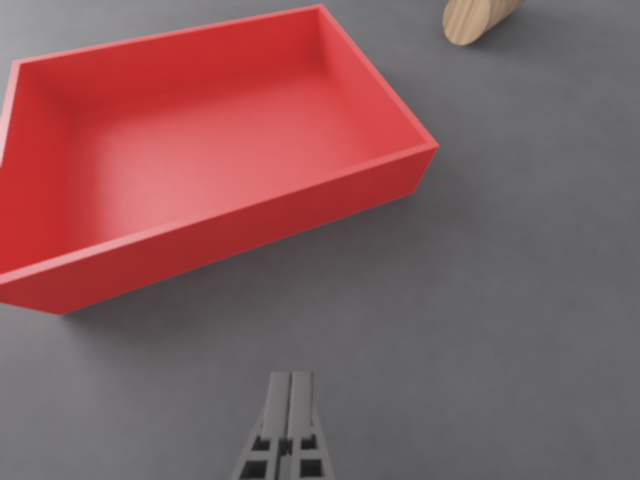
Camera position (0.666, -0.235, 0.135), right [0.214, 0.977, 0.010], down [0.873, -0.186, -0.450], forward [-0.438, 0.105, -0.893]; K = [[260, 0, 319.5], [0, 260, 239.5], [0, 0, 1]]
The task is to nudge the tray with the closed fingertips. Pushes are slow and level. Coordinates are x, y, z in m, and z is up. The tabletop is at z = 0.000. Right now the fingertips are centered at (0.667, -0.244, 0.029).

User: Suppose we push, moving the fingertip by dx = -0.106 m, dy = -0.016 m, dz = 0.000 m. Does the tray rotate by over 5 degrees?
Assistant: No.

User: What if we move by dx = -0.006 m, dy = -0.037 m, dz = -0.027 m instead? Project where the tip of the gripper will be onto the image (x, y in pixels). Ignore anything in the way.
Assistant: (215, 381)

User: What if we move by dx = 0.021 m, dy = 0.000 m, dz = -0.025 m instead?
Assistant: (306, 433)

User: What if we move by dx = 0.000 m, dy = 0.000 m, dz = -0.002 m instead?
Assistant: (293, 379)

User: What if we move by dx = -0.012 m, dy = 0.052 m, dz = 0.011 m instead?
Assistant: (423, 308)

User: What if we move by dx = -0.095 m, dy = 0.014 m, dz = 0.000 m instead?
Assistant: (288, 174)

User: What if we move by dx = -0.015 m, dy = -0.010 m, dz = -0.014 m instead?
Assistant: (265, 344)
